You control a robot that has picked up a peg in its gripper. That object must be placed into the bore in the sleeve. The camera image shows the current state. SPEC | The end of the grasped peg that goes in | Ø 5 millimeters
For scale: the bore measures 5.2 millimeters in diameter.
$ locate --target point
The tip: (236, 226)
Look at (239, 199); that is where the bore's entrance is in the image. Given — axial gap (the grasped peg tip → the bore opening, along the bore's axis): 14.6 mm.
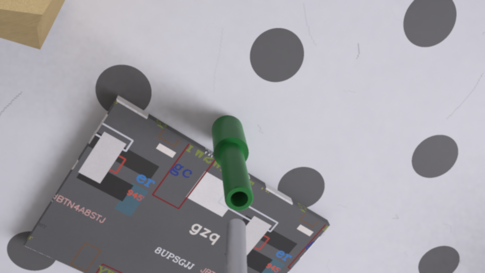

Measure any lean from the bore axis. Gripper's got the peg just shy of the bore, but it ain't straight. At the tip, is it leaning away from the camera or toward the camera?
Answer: Away

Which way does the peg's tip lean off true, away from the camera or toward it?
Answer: Away

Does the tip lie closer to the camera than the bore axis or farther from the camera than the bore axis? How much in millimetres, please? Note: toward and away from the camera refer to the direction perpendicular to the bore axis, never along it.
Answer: Closer, 1 mm
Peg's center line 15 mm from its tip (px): (235, 263)
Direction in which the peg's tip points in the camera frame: [-0.01, -0.36, 0.93]
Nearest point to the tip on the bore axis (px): (244, 228)
